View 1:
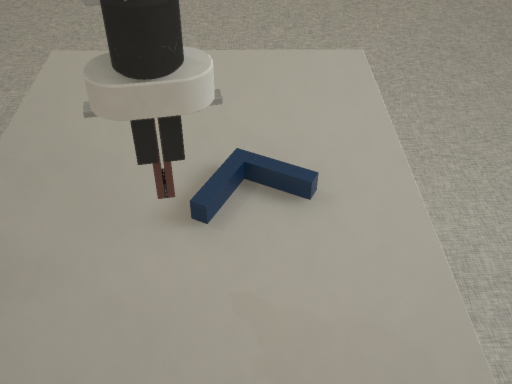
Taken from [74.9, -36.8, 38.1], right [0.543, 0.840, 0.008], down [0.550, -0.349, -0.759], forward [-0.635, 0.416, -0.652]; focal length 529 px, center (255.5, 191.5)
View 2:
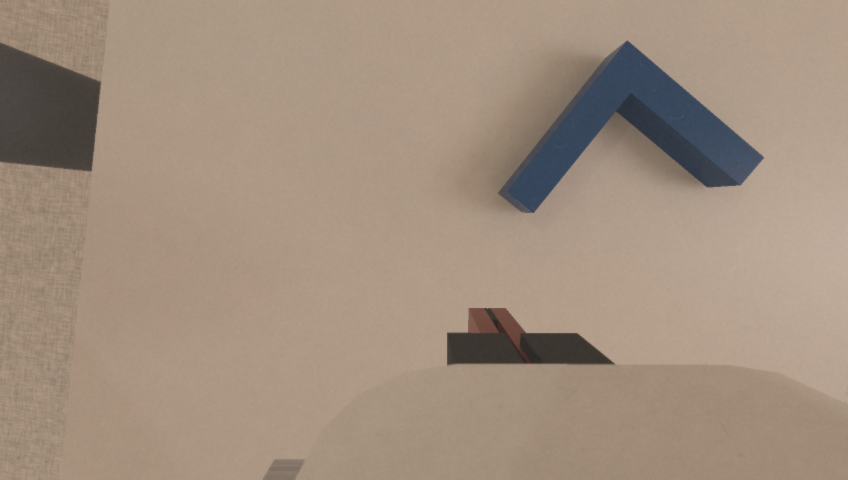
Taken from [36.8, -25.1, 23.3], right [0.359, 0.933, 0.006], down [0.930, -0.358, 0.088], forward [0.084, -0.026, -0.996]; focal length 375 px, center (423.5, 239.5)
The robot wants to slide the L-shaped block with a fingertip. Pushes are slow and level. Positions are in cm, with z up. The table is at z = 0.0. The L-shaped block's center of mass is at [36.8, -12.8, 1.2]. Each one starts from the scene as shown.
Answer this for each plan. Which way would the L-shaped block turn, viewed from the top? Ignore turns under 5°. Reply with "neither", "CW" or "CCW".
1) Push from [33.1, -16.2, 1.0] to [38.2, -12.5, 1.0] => CCW
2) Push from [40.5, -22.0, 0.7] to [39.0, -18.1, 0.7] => neither
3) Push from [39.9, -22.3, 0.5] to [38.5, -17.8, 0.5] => neither
